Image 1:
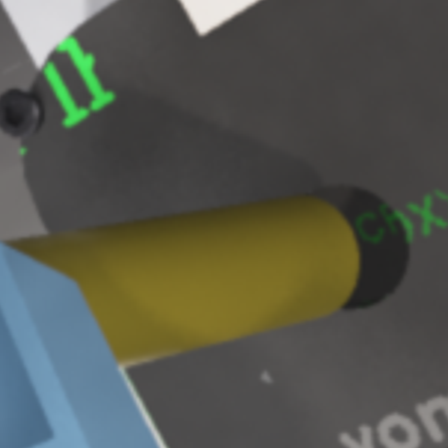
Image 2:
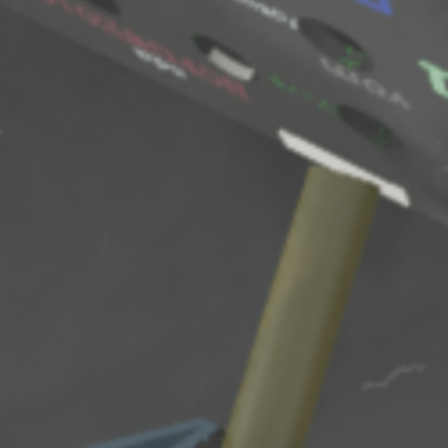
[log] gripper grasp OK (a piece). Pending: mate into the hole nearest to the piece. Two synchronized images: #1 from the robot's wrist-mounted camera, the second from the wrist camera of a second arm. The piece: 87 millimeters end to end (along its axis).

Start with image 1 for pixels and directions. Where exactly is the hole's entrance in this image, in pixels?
(343, 247)
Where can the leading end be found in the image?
(303, 256)
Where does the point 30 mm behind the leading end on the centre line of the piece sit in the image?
(123, 293)
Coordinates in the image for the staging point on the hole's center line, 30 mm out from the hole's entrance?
(249, 317)
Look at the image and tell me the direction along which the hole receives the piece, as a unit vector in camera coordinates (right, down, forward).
[0.57, -0.22, 0.79]
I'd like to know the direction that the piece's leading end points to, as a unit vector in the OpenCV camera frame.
[0.78, -0.10, 0.62]
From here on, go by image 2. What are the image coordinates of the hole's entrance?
(369, 128)
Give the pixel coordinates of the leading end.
(346, 176)
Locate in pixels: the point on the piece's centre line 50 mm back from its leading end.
(263, 444)
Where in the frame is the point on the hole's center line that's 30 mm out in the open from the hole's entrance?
(284, 264)
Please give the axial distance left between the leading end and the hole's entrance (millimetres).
10.0 mm
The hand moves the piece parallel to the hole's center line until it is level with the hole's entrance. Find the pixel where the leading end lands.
(373, 132)
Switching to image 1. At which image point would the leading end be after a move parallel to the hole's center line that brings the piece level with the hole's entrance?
(332, 236)
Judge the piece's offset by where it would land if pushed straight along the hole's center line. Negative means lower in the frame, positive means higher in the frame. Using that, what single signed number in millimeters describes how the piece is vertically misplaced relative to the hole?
+1.1 mm
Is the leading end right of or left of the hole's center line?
Left
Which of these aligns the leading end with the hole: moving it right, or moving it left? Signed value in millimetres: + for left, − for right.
-1.4
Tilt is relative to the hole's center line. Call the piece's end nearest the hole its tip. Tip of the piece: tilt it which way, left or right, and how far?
16° to the left
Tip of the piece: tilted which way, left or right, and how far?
16° to the right
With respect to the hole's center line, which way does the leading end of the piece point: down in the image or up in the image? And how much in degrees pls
Down, 4°
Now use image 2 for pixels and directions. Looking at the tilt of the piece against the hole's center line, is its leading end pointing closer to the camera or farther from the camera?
Closer
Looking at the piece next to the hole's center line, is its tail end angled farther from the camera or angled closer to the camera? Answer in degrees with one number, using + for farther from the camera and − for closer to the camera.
8
